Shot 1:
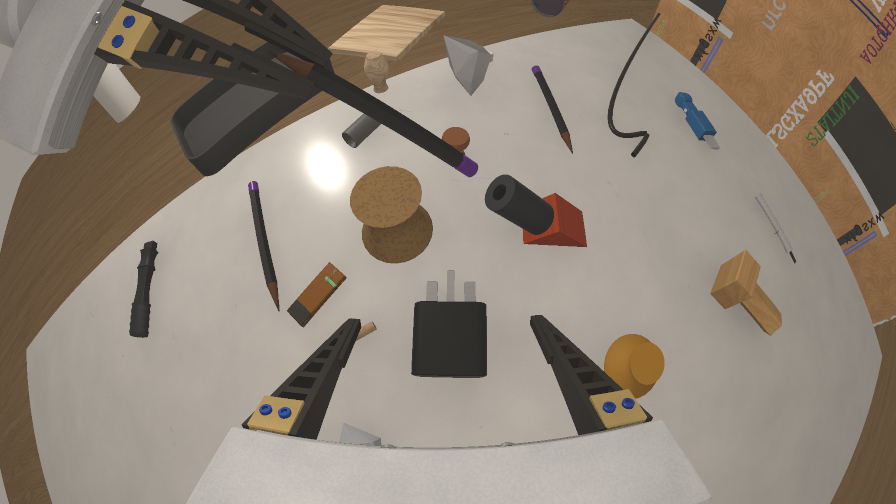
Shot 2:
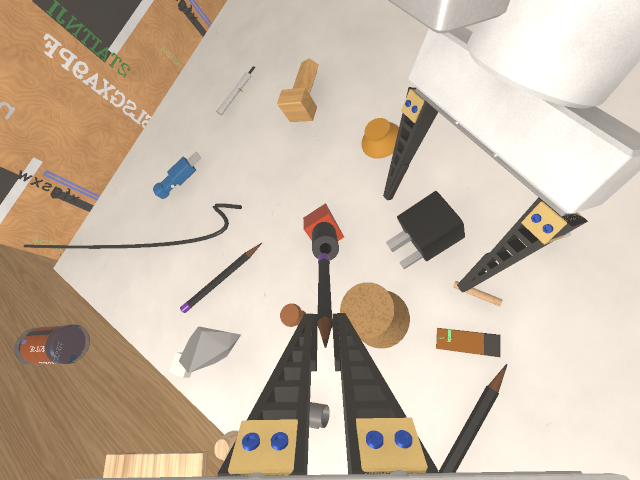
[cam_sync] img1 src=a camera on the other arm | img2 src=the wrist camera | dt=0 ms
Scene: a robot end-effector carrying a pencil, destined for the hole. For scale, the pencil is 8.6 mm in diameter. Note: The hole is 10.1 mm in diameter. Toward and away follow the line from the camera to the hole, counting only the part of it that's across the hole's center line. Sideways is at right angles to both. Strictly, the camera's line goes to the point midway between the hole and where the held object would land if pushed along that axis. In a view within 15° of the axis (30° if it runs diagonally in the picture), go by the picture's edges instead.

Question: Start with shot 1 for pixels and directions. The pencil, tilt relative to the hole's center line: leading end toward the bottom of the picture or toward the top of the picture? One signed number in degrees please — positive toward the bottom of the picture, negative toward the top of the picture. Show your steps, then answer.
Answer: Leading end at (473, 170)
50 mm back along its center line: (396, 121)
If it were straight, that would be at (393, 123)
The difference has a component of 3.2 px toward the top of the picture
At about 2.23 px/mm, that's 3.2 / 2.23 = 1.4 mm
Its back end leans asin(1.4 / 50) = 2° that way, so its leading end points toward the bottom of the picture
Answer: +2

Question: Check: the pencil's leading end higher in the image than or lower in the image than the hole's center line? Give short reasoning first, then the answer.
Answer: Leading end at (473, 170), hole at (499, 192)
Gap along the axis ≈ 23.2 mm
Pushed straight in, it lands at (502, 189)
Its miss has a component of 4.0 px toward the top of the picture
Scale that way ≈ 1.76 px/mm
Offset = 4.0 / 1.76 = 2.3 mm
Answer: Higher

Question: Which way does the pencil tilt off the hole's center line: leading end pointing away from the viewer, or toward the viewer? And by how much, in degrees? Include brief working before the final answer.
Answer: If it were straight, the pencil would be seen about 56° from end-on
It's seen about 55° from end-on
Its back end leans 56 - 55 = 1° toward the viewer, so its leading end points away from the viewer
Answer: 1° away
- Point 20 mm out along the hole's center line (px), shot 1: (474, 176)
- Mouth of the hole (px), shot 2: (325, 248)
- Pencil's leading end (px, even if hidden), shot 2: (323, 257)
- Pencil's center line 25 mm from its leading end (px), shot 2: (324, 270)
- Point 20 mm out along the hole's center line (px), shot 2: (326, 257)
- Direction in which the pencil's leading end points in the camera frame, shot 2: [0.00, -0.31, 0.95]
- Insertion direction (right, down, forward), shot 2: [-0.02, -0.34, 0.94]
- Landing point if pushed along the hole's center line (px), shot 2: (323, 247)

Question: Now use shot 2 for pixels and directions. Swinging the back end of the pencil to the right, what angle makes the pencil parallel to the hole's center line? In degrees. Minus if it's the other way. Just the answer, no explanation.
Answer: +1

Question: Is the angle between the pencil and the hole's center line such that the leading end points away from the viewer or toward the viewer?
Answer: Away

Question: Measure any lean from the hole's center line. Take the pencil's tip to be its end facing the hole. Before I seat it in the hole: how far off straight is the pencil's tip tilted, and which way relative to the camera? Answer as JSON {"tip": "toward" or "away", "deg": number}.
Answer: {"tip": "away", "deg": 2}
